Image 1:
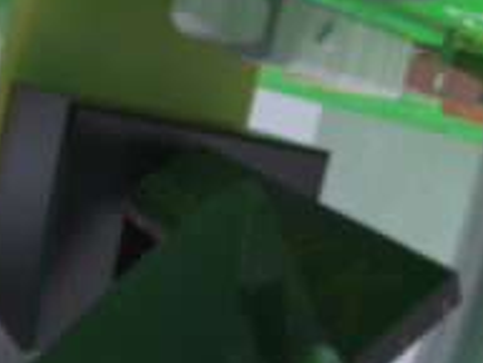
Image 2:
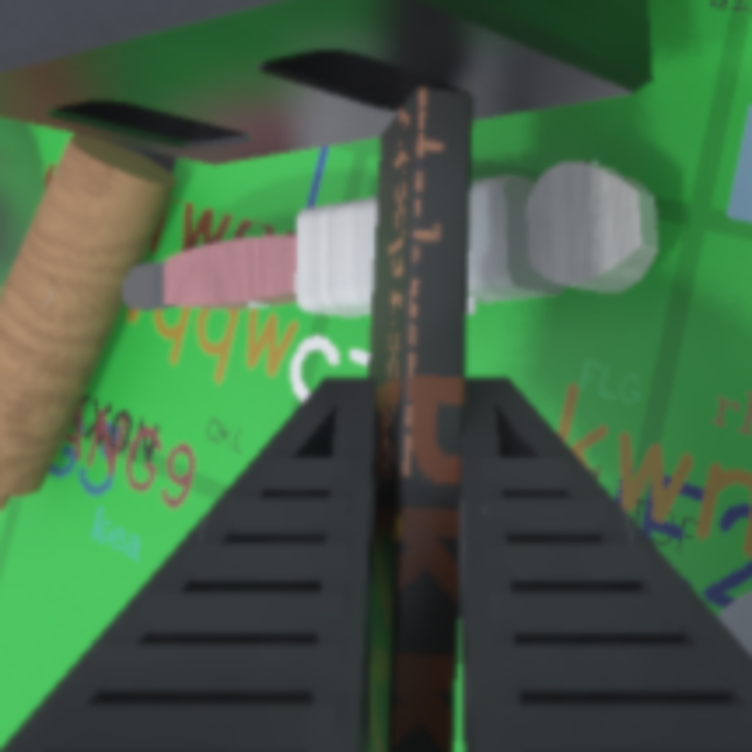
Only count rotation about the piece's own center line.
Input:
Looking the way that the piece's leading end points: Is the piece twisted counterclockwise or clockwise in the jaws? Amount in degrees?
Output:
Clockwise, 13°
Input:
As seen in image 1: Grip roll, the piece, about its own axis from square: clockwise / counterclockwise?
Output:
Clockwise
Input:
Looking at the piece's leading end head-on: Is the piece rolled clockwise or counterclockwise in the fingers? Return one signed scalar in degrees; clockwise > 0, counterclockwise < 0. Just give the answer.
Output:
-13
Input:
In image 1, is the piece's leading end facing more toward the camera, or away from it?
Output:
Away
